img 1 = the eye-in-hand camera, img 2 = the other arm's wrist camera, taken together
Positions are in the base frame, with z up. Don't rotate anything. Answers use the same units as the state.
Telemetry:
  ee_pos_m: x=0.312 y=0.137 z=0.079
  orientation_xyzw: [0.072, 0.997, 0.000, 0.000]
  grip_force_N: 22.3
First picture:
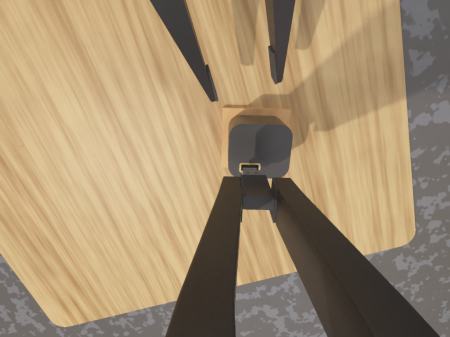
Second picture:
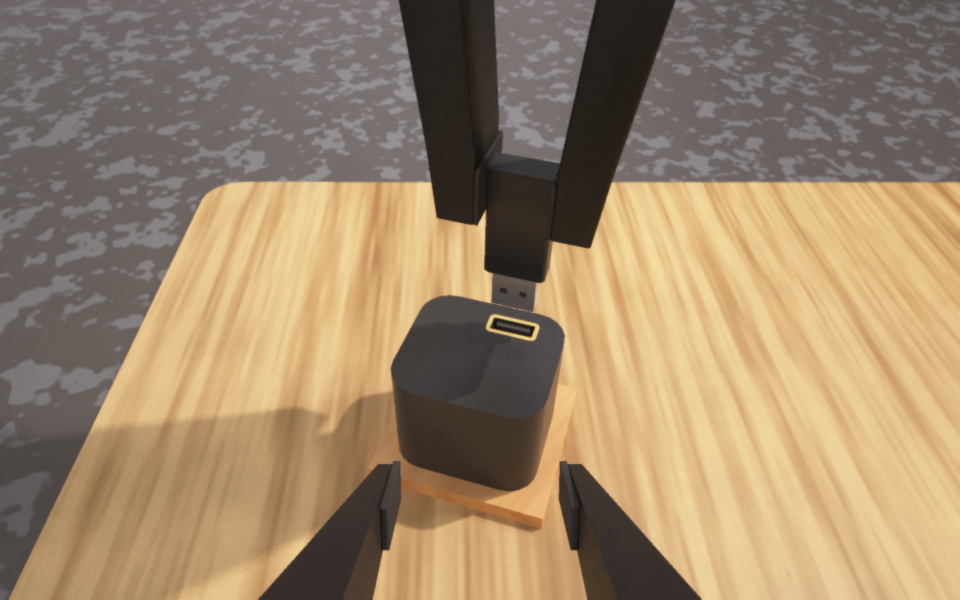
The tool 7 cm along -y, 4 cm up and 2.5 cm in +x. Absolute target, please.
x=0.337 y=0.067 z=0.119
